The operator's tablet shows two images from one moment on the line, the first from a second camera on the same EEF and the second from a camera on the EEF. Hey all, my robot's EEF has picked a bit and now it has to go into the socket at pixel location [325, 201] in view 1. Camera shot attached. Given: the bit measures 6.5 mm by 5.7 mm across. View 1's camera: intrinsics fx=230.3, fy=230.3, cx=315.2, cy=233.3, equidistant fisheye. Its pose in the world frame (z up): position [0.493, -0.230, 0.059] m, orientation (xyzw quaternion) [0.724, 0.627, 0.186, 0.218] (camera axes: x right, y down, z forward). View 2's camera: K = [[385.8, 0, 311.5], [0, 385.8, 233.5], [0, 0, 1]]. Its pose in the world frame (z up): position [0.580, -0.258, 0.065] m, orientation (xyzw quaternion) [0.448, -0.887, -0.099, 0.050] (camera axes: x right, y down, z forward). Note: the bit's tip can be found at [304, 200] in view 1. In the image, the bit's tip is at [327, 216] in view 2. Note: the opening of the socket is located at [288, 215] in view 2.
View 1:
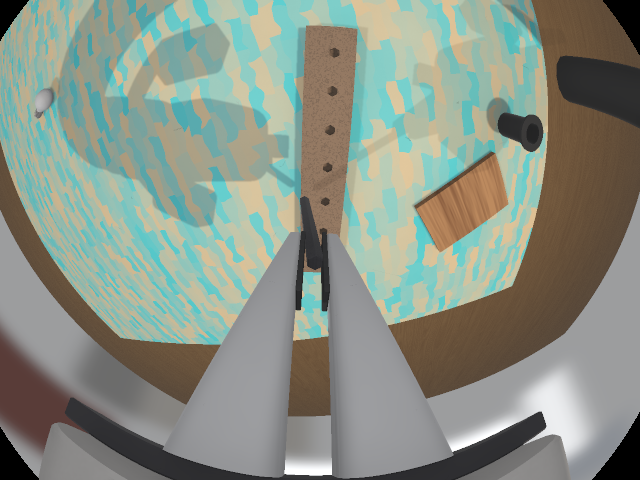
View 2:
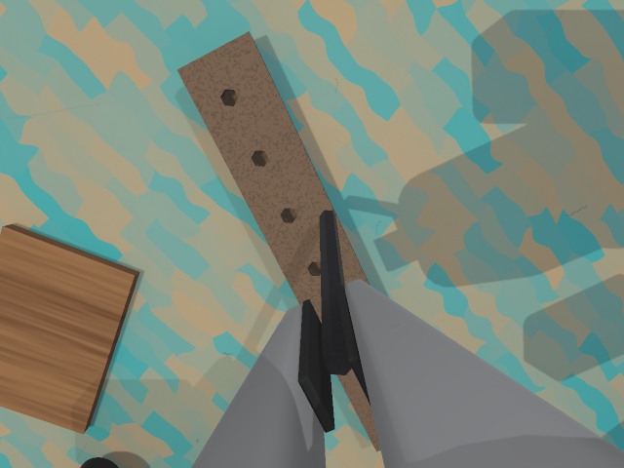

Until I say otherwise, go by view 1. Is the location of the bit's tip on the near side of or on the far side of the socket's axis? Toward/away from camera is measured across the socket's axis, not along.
near side

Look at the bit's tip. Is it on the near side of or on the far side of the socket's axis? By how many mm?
6.0 mm to the near side

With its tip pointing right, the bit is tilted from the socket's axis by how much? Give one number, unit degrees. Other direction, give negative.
-5.5

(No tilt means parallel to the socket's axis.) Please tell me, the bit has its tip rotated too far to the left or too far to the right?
Too far to the left.

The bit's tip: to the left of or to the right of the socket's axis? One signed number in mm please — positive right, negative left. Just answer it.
-14.6

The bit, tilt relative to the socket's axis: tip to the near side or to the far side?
far side

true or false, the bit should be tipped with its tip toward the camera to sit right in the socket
true
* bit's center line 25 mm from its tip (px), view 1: [306, 212]
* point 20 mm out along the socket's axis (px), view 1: [326, 214]
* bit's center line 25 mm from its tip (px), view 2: [329, 244]
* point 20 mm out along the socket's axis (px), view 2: [285, 225]
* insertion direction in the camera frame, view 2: [0.00, -0.22, 0.98]
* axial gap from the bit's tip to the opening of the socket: 11.2 mm
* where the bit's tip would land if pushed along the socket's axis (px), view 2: [326, 212]
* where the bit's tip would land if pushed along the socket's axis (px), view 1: [305, 193]

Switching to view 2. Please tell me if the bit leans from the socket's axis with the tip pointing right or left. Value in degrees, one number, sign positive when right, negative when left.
+0.6

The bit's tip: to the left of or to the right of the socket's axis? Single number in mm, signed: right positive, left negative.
+15.7

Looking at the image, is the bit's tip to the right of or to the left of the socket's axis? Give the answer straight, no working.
right
